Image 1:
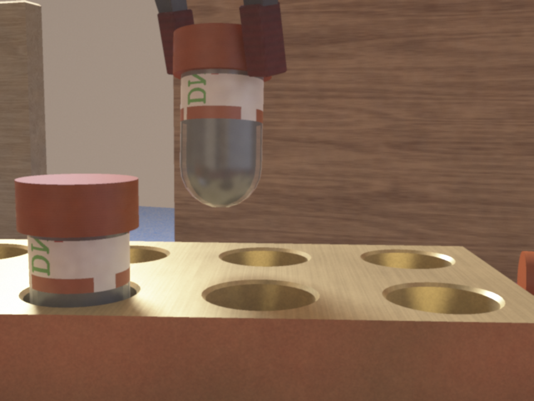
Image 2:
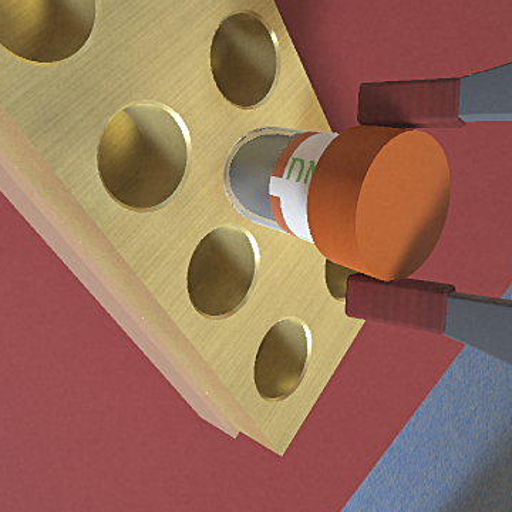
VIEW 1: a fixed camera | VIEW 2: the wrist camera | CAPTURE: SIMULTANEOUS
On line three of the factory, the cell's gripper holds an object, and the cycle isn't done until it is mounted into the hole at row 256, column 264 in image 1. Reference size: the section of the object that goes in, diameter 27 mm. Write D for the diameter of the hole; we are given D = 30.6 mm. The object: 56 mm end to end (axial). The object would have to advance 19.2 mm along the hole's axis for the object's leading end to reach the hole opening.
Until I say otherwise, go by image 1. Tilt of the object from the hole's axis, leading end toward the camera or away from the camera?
toward
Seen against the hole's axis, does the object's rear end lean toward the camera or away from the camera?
away
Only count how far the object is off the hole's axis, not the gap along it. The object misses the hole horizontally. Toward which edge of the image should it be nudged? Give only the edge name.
right
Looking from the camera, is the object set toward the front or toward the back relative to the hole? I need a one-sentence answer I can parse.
It is set toward the front.
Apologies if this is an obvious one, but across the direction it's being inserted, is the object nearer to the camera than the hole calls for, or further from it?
nearer
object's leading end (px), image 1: x=220, y=207
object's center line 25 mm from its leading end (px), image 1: x=221, y=131
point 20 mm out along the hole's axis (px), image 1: x=265, y=200
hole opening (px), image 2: x=147, y=156
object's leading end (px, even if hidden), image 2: x=242, y=169
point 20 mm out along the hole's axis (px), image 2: x=190, y=160
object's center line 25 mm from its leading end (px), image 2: x=302, y=183
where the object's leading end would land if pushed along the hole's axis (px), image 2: x=200, y=164
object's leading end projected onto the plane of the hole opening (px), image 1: x=220, y=264
